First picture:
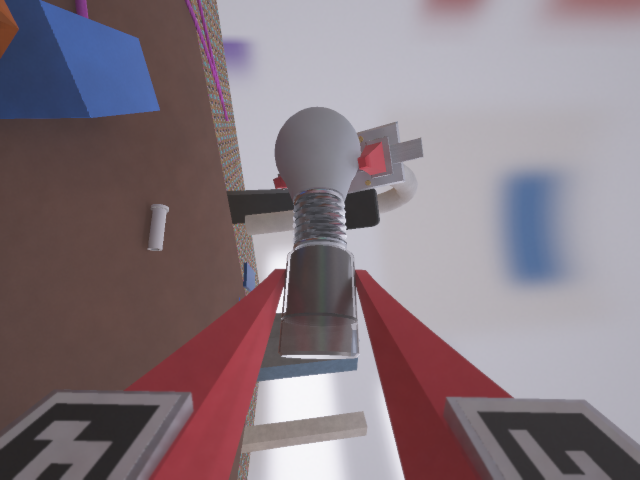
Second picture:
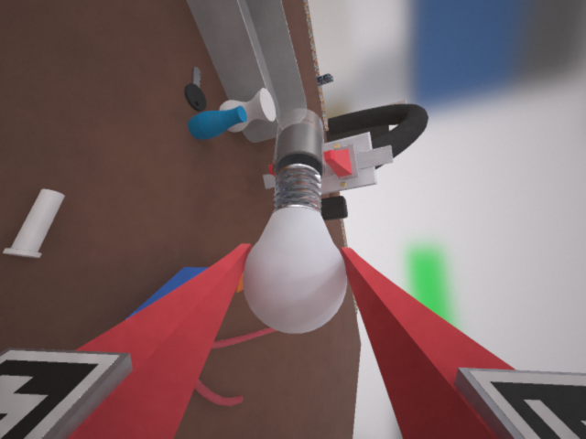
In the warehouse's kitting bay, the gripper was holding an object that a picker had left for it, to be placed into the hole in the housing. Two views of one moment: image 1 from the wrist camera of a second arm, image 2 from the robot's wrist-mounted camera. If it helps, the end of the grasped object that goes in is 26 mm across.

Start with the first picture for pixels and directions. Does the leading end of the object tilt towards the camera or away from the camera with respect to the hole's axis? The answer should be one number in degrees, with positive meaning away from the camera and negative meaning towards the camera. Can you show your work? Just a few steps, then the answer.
Leading end at (320, 250)
50 mm back along its center line: (317, 162)
If it were straight, that would be at (321, 170)
The difference has a component of 8.2 px towards the camera
At about 1.35 px/mm, that's 8.2 / 1.35 = 6.1 mm
Its back end leans asin(6.1 / 50) = 7° that way, so its leading end points away from the camera
So: +7
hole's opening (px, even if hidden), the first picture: (320, 258)
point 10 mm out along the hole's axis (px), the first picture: (320, 239)
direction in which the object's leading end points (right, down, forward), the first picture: [0.02, 0.93, -0.37]
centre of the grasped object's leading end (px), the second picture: (298, 177)
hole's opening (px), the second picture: (298, 172)
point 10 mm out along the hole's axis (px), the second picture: (298, 185)
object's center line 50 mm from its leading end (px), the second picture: (295, 265)
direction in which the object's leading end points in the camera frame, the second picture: [0.04, -0.90, 0.43]
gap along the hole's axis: 4.3 mm
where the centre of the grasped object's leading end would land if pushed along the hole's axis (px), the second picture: (298, 172)
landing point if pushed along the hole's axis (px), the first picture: (319, 258)
